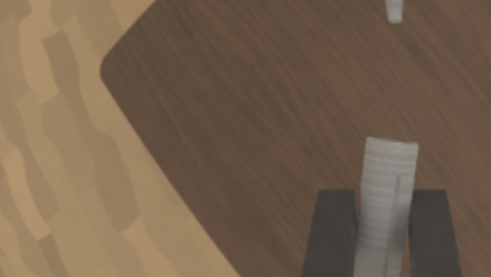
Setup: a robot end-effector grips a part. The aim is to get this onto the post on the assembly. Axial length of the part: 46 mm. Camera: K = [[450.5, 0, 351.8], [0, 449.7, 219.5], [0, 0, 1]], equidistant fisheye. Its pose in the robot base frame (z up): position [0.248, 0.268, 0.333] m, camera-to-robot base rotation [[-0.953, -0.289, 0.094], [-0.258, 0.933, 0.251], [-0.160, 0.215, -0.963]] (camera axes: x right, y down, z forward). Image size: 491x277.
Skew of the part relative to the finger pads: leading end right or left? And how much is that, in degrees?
right, 8 deg
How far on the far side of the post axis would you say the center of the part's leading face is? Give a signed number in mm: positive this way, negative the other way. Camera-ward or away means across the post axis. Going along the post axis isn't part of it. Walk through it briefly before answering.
Leading end at (392, 140), post at (395, 20)
Gap along the axis ≈ 37.0 mm
Pushed straight on, it lands at (388, 30)
Its miss has a component of 8.8 px away from the camera
Scale that way ≈ 1.08 px/mm
Offset = 8.8 / 1.08 = 8.1 mm
Answer: 8.1
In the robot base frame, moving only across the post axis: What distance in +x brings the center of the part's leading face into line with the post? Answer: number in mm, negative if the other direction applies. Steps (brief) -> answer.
Move right ≈ 2.4 mm, along [-0.95, -0.30, -0.06]
Move away from the camera ≈ -8.2 mm, along [0.02, 0.16, -0.99]
x: 2.4 × -0.95 + -8.2 × 0.02 = -2.4 mm
Answer: -2.4
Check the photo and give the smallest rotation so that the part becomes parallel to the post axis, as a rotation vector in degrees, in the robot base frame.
[8, 1, 10]
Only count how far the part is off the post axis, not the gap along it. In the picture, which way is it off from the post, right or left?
left
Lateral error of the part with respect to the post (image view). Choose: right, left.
Left
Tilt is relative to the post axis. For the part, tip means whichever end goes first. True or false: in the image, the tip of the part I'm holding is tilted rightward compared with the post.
True
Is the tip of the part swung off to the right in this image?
Yes.
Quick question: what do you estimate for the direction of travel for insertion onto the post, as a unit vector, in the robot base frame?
[0.31, -0.94, -0.14]
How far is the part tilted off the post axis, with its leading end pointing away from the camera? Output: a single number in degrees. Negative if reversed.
-9
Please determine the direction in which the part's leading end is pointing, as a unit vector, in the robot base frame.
[0.15, -0.99, 0.00]
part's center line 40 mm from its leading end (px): (376, 260)
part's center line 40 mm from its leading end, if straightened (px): (396, 266)
